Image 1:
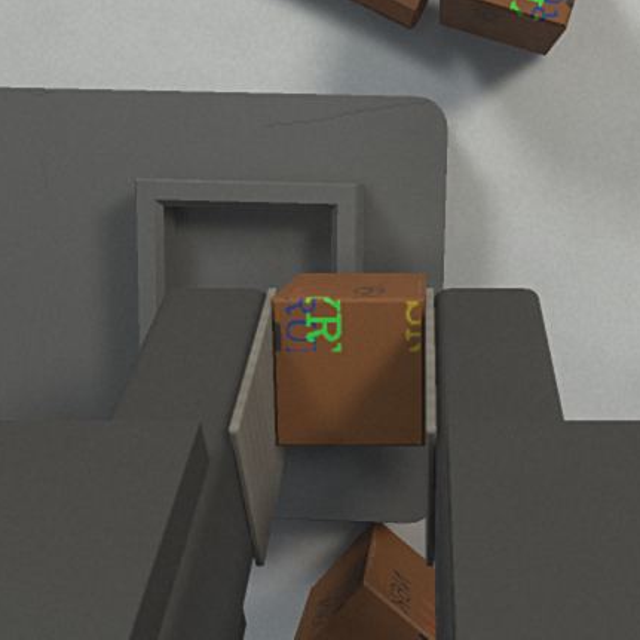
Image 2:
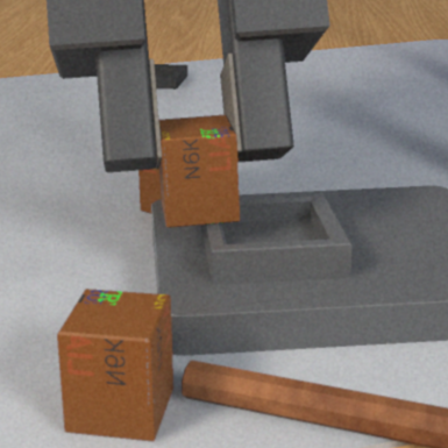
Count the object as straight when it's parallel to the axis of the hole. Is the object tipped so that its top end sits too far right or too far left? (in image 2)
left
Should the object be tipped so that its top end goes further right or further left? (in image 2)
right
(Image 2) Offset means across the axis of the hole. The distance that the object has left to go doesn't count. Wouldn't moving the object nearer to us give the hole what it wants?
Yes
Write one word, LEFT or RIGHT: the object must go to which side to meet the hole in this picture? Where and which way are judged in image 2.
RIGHT
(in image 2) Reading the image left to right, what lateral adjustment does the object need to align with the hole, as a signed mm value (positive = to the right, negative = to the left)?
+19.1 mm
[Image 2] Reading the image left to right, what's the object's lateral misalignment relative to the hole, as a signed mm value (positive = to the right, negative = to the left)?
-19.1 mm
